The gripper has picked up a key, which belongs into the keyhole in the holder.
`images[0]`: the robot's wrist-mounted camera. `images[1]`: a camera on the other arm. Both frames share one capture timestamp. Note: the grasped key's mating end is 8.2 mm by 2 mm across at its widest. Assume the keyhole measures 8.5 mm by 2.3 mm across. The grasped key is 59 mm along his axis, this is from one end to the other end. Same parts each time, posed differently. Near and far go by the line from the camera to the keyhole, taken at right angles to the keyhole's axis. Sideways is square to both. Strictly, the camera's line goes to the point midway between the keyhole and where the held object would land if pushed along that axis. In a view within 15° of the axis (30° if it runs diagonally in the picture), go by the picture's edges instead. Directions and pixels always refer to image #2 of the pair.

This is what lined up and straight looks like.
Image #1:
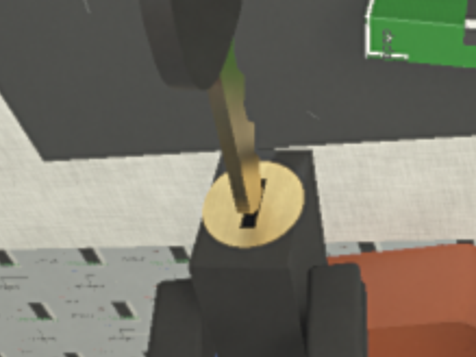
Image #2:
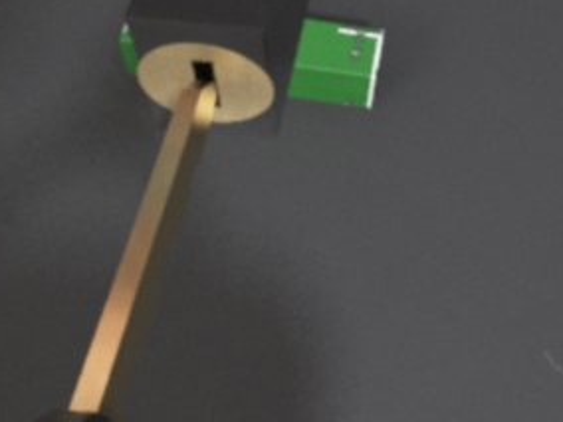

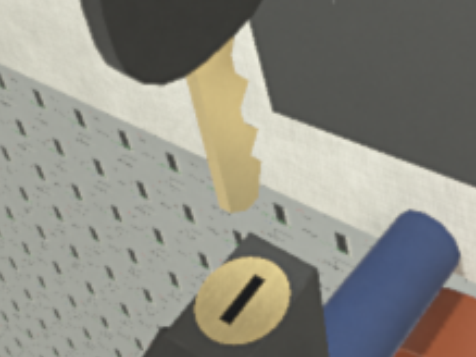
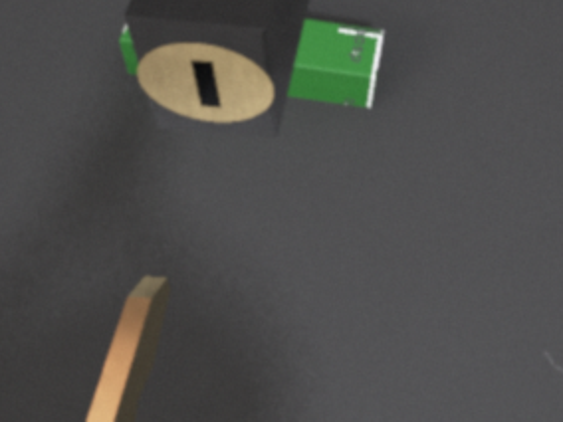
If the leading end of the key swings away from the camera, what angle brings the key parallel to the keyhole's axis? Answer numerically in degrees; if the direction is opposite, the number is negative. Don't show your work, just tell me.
-0.9
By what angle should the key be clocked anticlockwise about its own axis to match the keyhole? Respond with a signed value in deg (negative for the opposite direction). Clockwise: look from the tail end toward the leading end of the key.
+0.2
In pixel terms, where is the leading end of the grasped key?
(157, 282)

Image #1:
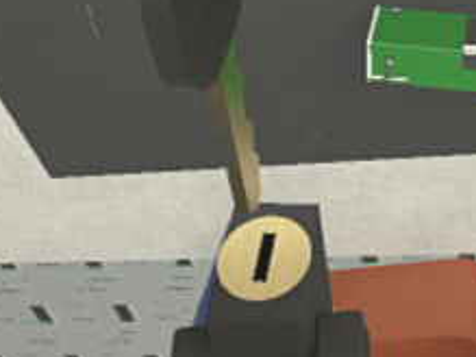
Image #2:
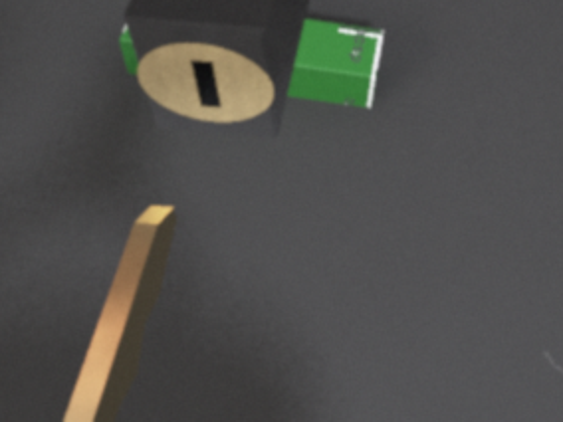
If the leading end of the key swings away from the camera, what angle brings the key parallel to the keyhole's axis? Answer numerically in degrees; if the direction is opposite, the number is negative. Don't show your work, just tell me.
0.0
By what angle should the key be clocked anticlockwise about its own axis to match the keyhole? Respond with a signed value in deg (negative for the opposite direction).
0.0
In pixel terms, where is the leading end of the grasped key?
(164, 212)
